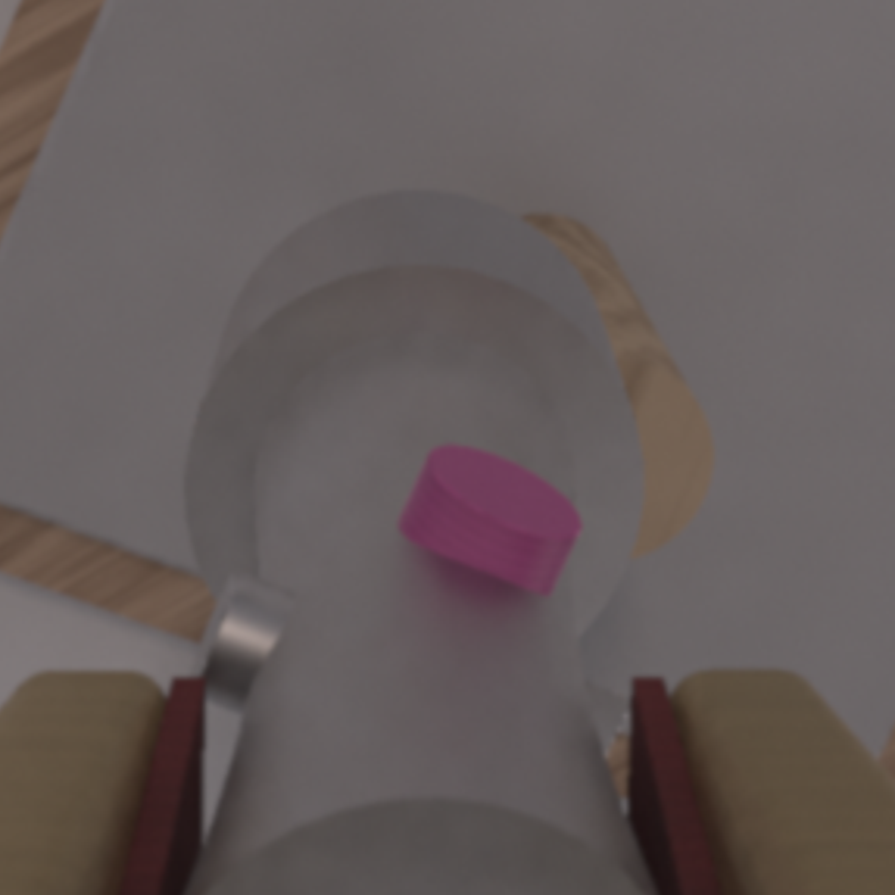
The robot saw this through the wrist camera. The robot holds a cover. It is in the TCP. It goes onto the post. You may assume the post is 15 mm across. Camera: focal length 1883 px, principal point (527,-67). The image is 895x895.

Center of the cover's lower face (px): (415,382)
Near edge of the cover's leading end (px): (358,197)
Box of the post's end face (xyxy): [505, 359, 713, 562]
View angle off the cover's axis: 20°
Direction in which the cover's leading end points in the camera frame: [-0.06, -0.11, 0.99]
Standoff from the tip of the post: 11 mm
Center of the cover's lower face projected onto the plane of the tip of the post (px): (405,326)
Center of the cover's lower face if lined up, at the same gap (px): (637,527)
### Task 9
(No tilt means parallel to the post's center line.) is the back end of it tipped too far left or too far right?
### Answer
left
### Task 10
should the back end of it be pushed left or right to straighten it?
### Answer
right
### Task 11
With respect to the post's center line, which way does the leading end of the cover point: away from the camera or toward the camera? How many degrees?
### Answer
Away, 1°
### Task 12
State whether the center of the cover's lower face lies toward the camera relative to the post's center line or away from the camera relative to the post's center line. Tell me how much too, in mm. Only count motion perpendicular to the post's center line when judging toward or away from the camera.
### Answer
Toward, 14 mm
